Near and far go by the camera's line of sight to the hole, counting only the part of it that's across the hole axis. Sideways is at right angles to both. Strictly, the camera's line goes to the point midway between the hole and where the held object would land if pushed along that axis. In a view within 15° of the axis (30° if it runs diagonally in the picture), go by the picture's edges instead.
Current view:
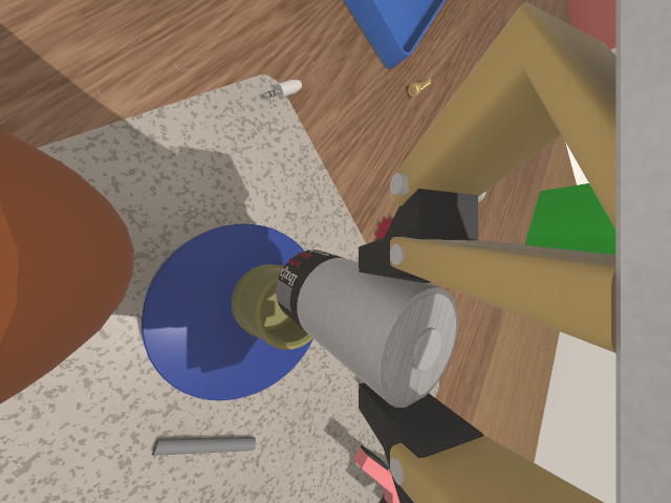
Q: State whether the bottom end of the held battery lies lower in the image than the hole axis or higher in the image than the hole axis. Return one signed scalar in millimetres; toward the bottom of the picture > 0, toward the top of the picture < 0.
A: -13

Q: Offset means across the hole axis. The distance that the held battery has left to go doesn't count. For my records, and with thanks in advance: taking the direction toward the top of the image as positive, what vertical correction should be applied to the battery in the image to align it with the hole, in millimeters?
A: -13 mm

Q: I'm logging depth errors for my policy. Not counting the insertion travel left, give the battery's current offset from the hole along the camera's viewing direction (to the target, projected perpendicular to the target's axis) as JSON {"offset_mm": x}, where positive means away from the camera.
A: {"offset_mm": -9}

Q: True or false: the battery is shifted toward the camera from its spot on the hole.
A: True

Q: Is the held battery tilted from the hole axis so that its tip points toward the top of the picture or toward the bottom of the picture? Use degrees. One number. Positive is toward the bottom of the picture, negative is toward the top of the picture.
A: -9

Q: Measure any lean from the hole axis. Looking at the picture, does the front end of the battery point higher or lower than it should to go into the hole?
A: higher

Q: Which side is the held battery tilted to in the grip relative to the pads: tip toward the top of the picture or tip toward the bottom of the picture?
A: up

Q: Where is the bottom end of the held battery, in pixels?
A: (310, 285)

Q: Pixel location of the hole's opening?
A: (295, 310)

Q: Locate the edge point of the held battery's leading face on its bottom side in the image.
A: (295, 319)

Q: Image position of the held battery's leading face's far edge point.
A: (336, 294)

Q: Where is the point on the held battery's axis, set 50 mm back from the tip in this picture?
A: (393, 330)

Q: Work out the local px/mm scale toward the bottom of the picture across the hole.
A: 2.0

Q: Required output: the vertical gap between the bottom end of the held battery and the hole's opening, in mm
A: 22 mm

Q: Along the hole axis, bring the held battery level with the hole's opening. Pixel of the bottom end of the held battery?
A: (289, 280)
